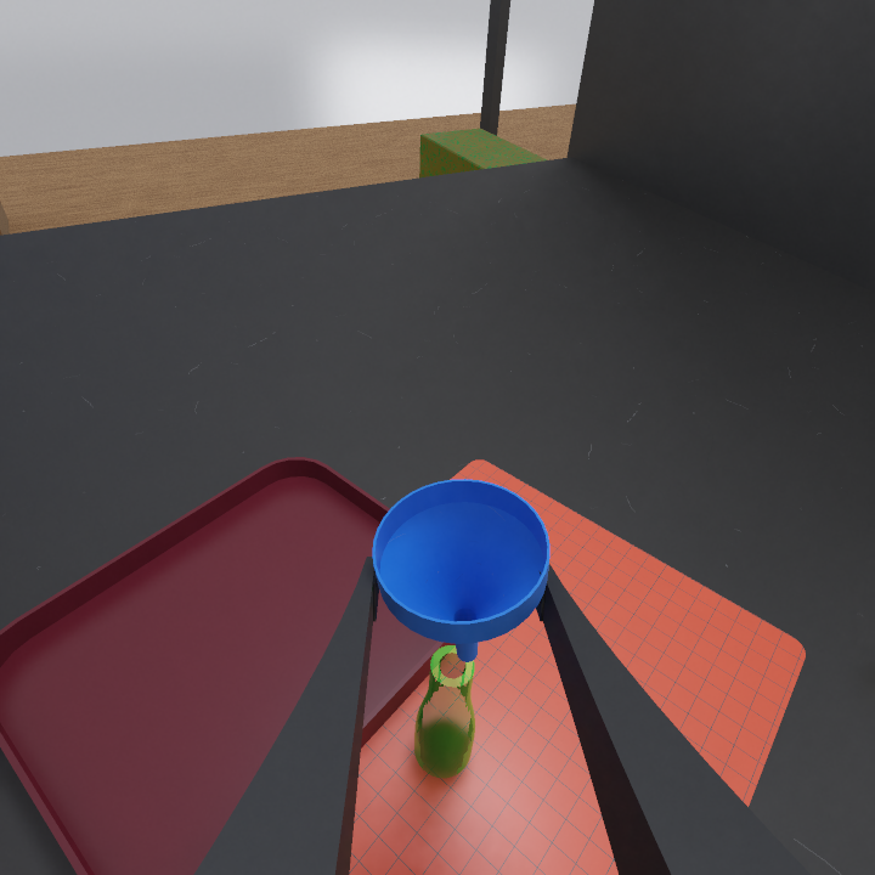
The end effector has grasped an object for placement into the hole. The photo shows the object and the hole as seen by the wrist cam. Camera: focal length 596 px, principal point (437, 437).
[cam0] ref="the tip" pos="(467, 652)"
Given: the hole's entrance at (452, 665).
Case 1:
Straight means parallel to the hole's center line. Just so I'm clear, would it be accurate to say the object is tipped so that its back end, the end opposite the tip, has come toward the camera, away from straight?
Yes
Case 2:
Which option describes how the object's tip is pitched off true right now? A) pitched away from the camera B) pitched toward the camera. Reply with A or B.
A
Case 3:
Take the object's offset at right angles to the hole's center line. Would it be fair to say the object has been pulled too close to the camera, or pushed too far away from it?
pulled
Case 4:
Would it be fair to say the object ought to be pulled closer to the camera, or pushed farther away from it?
pushed
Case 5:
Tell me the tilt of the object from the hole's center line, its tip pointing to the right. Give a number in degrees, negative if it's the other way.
+6
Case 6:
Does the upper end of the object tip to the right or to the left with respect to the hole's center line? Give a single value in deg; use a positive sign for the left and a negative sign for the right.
+6
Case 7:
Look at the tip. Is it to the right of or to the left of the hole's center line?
Right
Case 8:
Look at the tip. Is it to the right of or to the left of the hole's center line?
Right
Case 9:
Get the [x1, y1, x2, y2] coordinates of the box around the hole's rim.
[439, 652, 466, 678]
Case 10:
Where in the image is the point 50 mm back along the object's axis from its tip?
(462, 570)
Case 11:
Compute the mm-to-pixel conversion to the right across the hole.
2.7
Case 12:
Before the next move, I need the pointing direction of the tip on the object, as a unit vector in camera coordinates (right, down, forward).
[0.06, 0.73, 0.68]
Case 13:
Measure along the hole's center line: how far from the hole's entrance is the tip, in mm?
17.2 mm
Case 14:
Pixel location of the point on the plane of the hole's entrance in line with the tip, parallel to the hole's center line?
(463, 676)
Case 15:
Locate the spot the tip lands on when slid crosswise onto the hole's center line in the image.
(455, 641)
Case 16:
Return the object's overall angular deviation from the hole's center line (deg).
6°
